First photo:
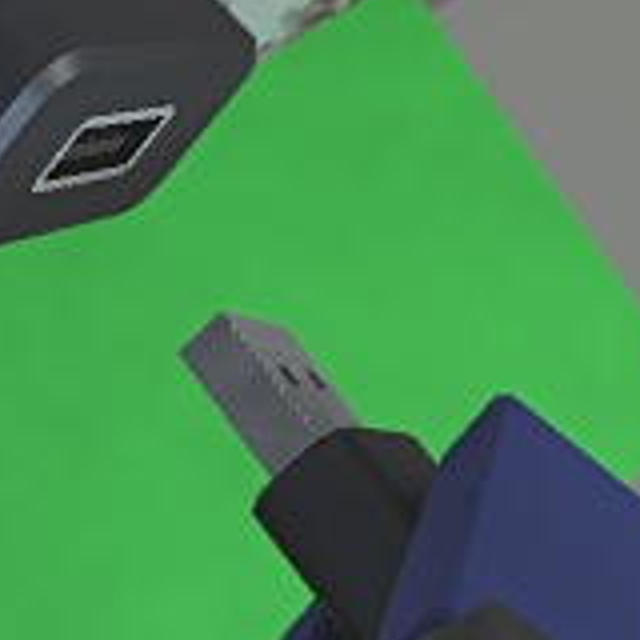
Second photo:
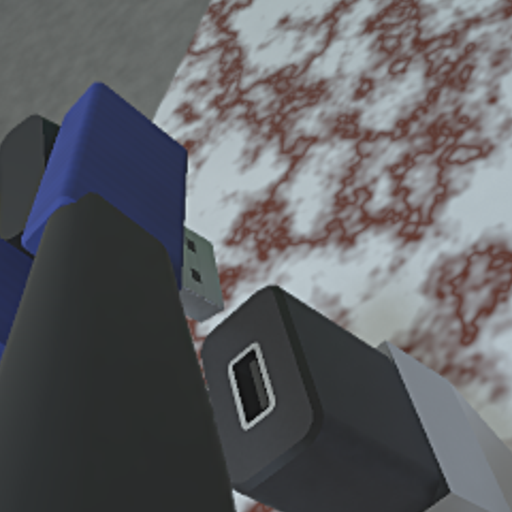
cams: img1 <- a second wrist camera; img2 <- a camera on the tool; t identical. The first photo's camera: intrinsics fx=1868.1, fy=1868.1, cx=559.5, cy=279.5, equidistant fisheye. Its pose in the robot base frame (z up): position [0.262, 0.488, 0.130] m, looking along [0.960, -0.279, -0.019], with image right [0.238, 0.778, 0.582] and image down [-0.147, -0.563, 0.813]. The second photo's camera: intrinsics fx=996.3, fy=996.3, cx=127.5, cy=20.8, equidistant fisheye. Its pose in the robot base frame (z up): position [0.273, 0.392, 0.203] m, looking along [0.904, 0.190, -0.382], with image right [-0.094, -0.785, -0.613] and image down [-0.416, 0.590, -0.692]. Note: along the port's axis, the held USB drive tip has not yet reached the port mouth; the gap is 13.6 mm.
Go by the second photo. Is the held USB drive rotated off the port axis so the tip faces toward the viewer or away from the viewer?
Away

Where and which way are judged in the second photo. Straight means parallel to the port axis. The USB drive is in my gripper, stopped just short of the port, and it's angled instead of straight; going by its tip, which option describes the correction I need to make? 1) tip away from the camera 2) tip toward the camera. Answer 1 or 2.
2
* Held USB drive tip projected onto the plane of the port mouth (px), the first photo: (102, 204)

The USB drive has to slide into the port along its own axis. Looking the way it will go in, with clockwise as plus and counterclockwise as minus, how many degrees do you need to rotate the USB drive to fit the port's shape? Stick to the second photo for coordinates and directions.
-11°
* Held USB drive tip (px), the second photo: (207, 282)
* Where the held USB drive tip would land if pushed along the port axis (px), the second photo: (272, 323)
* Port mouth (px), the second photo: (250, 385)
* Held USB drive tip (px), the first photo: (232, 337)

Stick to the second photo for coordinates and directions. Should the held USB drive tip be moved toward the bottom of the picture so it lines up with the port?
Yes

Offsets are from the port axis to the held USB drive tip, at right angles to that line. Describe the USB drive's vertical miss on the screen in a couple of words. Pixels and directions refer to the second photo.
Too far up

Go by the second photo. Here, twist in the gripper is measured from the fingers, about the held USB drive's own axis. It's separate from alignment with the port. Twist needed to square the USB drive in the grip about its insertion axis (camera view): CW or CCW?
CCW

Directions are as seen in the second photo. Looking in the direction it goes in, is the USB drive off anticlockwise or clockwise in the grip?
clockwise
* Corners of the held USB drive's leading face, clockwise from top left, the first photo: (174, 351), (221, 308), (286, 324), (242, 364)
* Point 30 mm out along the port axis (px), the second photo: (93, 293)

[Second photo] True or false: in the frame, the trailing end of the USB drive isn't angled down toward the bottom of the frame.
False

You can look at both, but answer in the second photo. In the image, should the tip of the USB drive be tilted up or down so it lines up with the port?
down

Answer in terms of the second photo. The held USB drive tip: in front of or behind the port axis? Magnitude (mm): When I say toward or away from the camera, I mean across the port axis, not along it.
3.6 mm behind
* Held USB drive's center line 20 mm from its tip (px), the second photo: (109, 227)
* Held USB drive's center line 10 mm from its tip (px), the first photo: (315, 446)
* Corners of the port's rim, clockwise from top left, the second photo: (231, 366), (254, 347), (271, 405), (247, 425)
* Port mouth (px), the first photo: (105, 147)
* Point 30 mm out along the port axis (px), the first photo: (421, 465)
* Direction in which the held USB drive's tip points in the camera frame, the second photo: [0.68, 0.52, 0.51]

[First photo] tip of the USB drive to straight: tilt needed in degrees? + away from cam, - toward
-9°

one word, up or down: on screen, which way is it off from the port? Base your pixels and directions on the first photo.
down

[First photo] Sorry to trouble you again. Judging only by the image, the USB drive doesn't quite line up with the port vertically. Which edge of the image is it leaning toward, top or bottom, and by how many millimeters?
Bottom, 2.9 mm
